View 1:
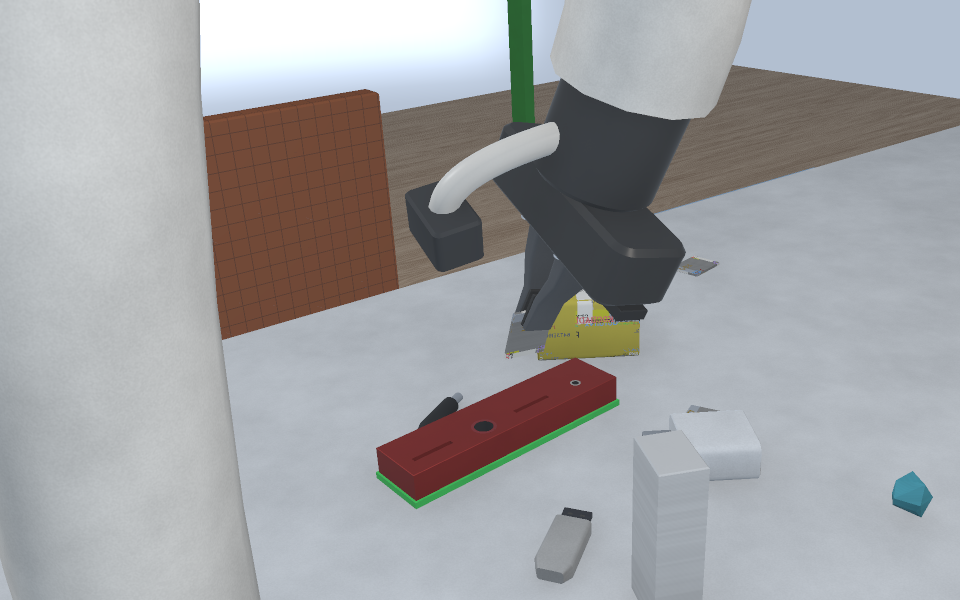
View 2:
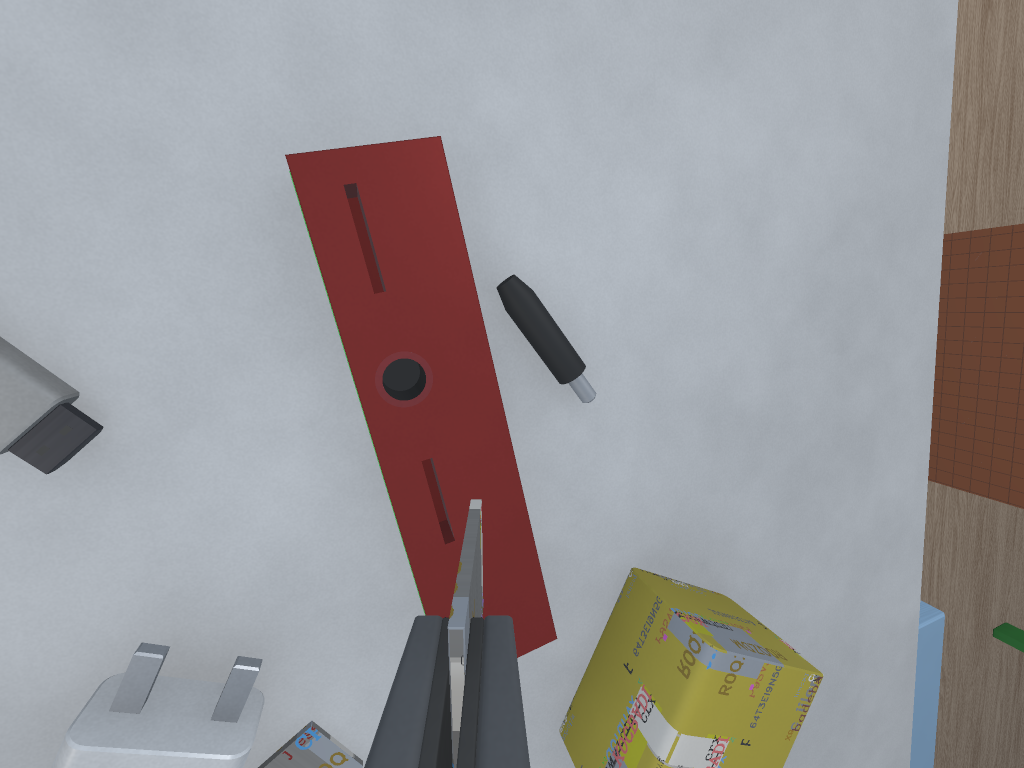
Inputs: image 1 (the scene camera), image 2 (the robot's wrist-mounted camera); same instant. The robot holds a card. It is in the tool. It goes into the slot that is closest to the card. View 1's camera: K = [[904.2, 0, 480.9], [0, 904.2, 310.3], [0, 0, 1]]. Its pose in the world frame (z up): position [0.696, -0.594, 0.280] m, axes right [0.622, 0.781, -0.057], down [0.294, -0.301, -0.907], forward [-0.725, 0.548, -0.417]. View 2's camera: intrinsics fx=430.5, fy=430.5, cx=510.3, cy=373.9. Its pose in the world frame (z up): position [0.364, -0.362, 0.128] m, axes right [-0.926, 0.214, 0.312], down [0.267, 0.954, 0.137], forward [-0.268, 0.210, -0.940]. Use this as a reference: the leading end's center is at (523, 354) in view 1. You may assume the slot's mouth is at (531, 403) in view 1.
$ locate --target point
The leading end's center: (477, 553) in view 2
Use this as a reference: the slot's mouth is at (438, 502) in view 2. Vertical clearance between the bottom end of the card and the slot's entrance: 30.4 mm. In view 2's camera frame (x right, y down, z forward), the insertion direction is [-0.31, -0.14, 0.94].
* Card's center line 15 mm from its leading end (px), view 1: (528, 334)
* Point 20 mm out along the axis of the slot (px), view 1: (530, 372)
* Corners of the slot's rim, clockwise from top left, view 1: (512, 410), (545, 395), (549, 396), (516, 412)
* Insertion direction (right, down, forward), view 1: [0.06, 0.91, 0.42]
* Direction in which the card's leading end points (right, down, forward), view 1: [-0.14, 0.76, 0.63]
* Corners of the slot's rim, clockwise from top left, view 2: (421, 461), (432, 457), (455, 540), (445, 544)
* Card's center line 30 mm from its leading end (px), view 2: (460, 693)
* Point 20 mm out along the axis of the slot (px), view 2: (452, 539)
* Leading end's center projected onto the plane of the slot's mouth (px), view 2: (450, 493)
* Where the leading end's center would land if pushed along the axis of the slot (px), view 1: (525, 402)

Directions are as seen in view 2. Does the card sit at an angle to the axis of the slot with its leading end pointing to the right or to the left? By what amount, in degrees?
Right, 18°

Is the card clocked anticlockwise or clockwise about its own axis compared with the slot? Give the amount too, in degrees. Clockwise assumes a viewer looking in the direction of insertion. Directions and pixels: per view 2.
Clockwise, 12°
